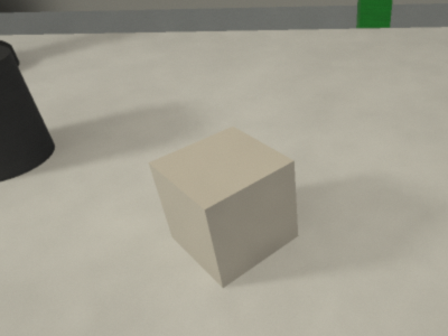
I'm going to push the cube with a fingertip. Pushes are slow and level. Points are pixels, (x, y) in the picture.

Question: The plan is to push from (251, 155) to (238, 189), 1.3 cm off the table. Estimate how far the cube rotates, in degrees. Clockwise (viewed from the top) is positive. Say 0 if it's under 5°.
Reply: 0
